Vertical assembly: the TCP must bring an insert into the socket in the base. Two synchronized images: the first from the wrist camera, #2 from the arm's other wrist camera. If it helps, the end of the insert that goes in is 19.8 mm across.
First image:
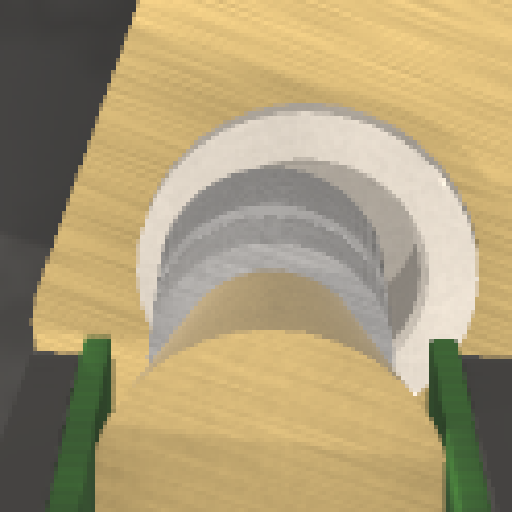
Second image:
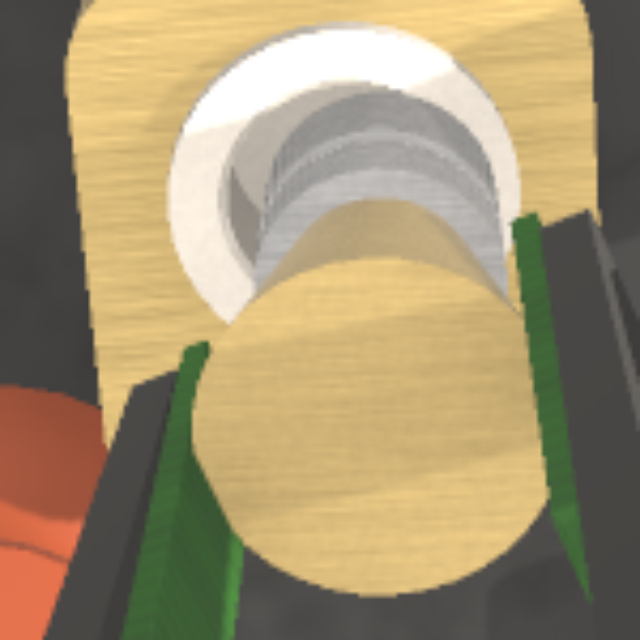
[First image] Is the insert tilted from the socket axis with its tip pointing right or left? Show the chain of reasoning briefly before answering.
Tip at (271, 268)
30 mm back along its center line: (270, 416)
If it were straight, that would be at (245, 415)
The difference has a component of 24.9 px right
At about 13.26 px/mm, that's 24.9 / 13.26 = 1.9 mm
Its rear end leans asin(1.9 / 30) = 4° that way, so its tip points left
Answer: Left

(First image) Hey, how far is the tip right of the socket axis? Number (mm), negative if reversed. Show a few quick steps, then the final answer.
Tip at (271, 268), socket at (306, 275)
Gap along the axis ≈ 0.7 mm
Pushed straight in, it lands at (272, 265)
Its miss has a component of 35.4 px left
Scale that way ≈ 11.18 px/mm
Offset = 35.4 / 11.18 = 3.2 mm
Answer: -3.2
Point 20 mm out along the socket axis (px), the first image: (294, 367)
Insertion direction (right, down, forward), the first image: [0.07, -0.30, 0.95]
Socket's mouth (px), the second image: (344, 200)
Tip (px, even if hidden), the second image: (381, 197)
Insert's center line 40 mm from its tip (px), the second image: (379, 411)
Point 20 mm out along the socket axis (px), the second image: (354, 289)
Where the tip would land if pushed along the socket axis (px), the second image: (381, 194)
